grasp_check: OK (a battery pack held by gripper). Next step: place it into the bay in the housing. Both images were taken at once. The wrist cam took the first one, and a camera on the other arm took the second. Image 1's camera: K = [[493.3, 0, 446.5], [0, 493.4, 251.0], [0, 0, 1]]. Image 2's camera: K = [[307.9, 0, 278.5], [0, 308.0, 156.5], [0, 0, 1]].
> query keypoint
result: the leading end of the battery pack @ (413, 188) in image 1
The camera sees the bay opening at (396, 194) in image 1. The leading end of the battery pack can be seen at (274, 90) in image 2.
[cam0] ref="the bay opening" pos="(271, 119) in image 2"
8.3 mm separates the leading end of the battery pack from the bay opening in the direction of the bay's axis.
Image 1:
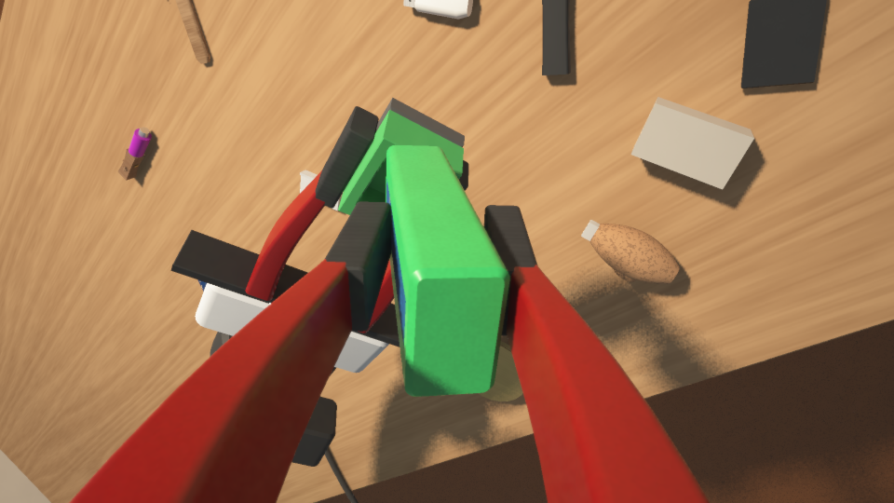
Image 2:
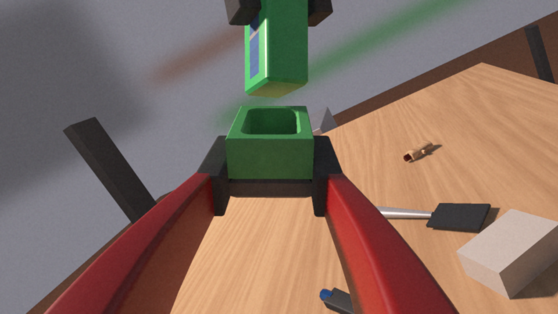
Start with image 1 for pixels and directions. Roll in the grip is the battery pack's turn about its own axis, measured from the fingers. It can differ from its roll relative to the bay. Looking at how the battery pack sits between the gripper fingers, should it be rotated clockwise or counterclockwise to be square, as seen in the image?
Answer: Counterclockwise

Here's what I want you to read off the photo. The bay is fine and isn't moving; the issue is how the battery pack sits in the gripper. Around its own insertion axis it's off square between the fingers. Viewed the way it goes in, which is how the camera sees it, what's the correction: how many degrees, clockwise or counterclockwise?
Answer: 3 degrees counterclockwise
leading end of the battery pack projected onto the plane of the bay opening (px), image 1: (416, 171)

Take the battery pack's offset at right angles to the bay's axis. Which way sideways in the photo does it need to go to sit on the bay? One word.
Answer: left

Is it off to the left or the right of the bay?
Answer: right
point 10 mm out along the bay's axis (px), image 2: (271, 94)

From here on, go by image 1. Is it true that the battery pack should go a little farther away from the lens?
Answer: Yes

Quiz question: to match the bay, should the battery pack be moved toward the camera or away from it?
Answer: Away from it

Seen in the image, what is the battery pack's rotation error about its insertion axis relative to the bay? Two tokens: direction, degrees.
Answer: anticlockwise 25
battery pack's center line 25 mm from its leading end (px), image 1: (422, 219)
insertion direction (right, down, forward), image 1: [0.07, -0.77, 0.63]
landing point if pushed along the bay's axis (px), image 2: (274, 109)
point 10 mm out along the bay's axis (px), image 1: (392, 215)

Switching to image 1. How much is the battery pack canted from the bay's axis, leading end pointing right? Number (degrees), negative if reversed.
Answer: -8

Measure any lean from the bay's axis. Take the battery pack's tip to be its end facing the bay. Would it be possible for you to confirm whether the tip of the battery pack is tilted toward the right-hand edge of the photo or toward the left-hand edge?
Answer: It is tilted toward the left-hand edge.
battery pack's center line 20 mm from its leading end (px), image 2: (274, 42)

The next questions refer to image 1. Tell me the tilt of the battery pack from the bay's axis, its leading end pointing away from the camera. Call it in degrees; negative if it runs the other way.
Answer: +25

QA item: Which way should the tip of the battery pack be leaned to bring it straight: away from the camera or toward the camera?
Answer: The tip should be leaned 25° toward the camera.
